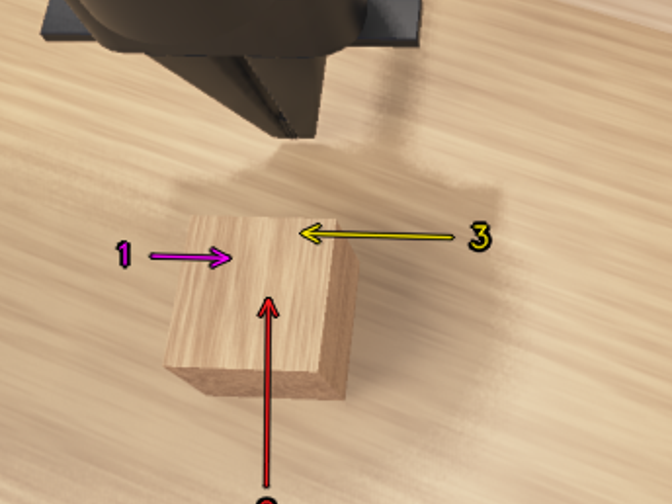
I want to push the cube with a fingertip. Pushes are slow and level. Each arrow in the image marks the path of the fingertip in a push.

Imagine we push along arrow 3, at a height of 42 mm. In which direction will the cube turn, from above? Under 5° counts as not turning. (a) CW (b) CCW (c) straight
b
